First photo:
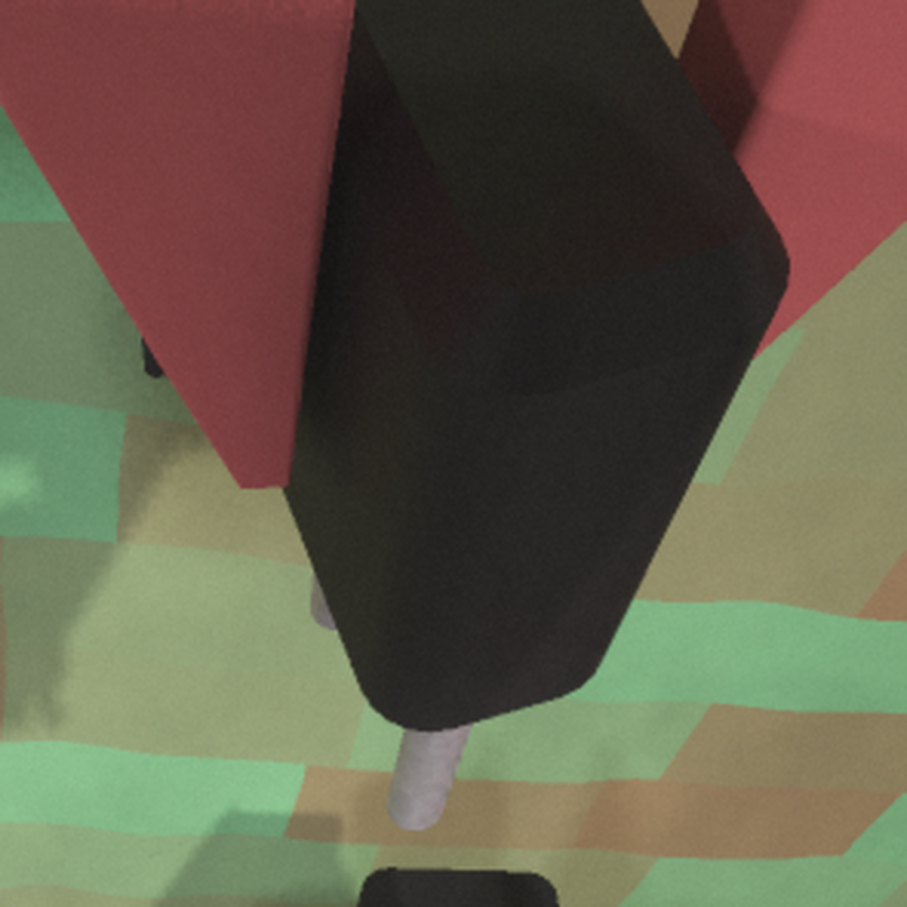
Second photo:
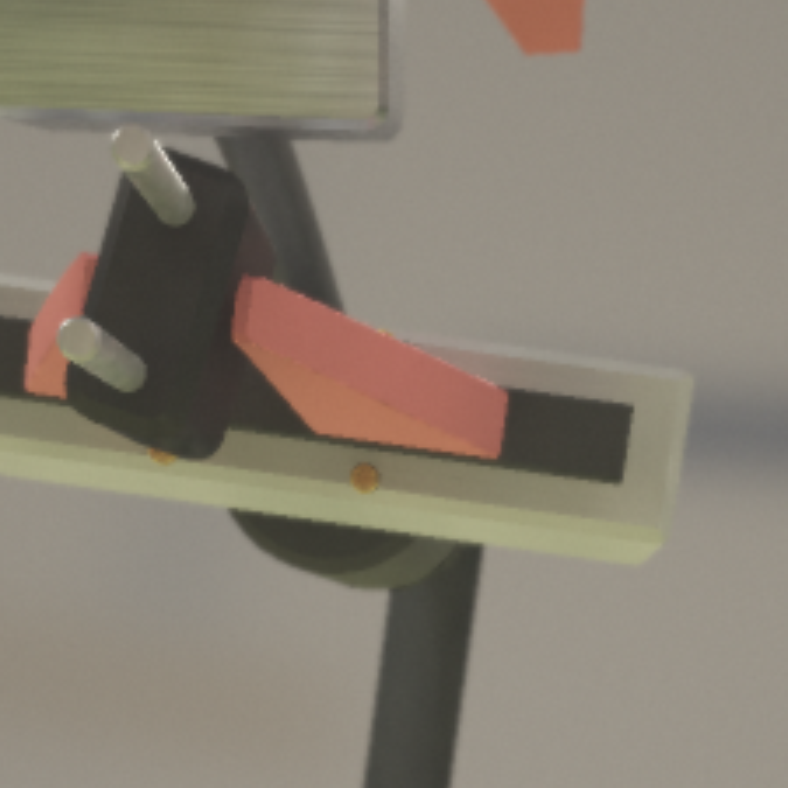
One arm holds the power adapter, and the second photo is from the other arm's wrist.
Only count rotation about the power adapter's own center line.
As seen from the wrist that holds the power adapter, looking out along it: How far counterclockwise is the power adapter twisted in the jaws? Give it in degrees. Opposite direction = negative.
+10
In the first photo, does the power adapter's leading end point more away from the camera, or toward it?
away
